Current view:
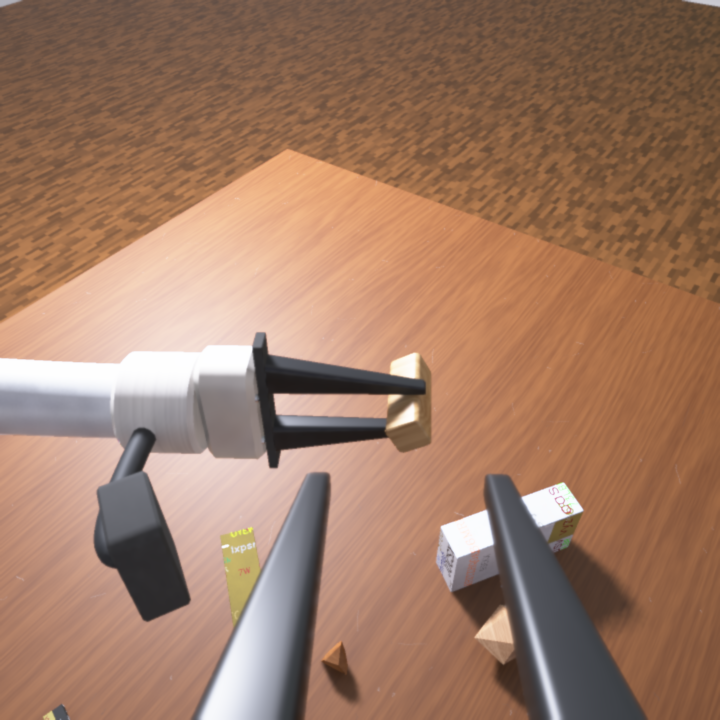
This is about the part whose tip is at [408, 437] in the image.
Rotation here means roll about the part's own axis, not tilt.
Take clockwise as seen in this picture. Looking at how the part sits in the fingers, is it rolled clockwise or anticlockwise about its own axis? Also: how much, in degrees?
29° anticlockwise
